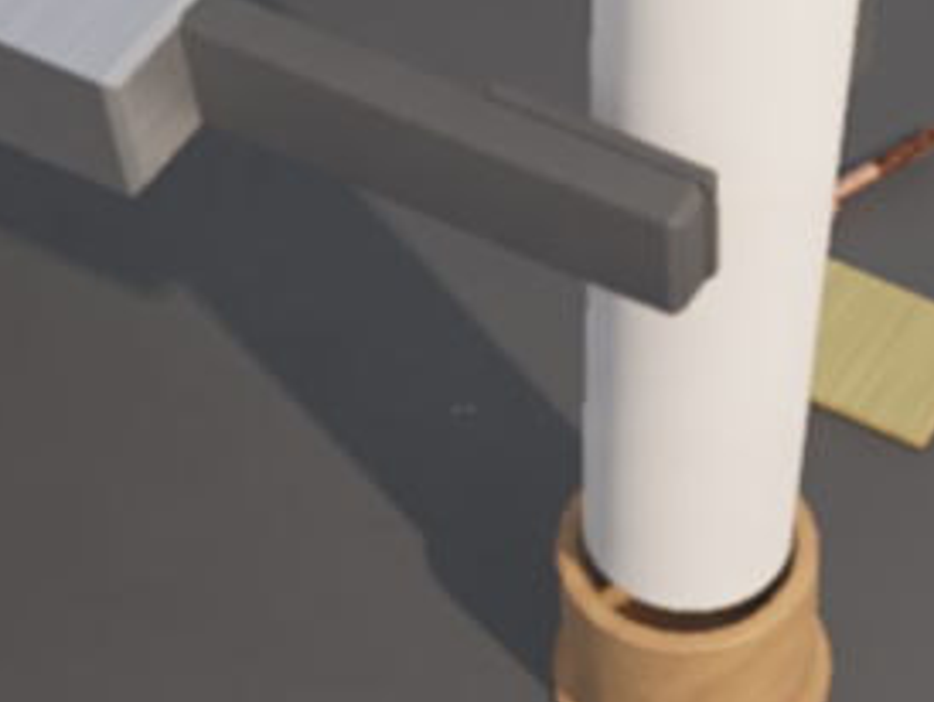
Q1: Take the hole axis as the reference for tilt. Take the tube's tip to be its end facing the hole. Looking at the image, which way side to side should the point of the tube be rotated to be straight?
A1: Right
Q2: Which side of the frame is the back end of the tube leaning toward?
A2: Right
